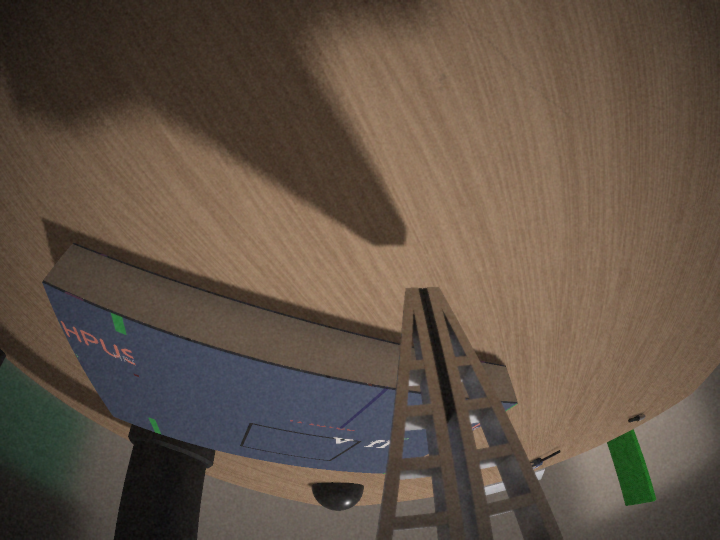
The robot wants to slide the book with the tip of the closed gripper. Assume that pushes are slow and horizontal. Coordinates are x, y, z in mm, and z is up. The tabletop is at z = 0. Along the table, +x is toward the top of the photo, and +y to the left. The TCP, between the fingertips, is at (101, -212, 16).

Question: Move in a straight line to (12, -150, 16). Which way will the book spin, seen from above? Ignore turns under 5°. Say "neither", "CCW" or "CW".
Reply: neither

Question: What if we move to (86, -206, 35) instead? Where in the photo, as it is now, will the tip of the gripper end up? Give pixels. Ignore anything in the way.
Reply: (404, 379)

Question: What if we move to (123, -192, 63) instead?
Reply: (358, 426)
